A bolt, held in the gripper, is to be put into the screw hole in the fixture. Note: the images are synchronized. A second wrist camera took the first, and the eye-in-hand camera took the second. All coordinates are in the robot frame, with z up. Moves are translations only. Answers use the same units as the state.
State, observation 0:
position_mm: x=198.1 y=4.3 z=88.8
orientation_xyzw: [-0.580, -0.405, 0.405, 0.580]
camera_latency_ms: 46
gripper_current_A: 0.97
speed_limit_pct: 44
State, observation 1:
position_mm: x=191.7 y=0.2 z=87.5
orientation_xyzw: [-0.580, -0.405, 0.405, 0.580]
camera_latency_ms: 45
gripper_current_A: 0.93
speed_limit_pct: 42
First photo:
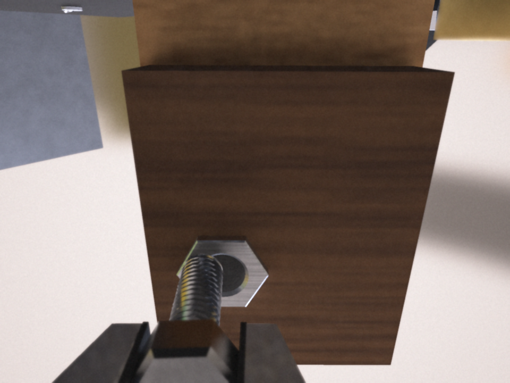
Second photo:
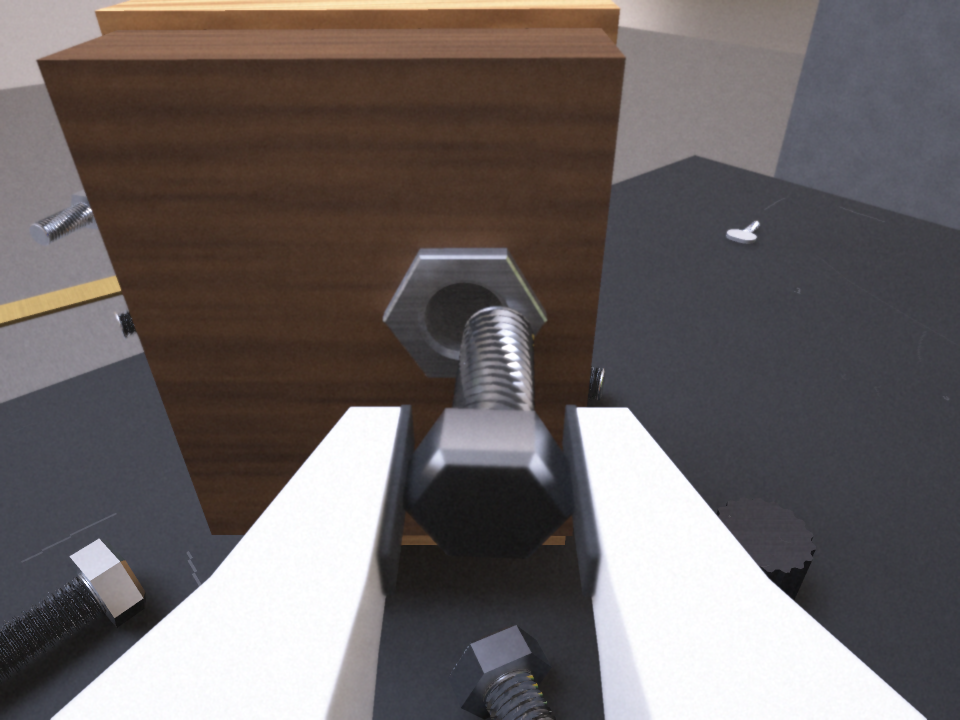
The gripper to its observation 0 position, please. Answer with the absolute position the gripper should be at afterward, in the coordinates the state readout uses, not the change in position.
x=198.1 y=4.3 z=88.8
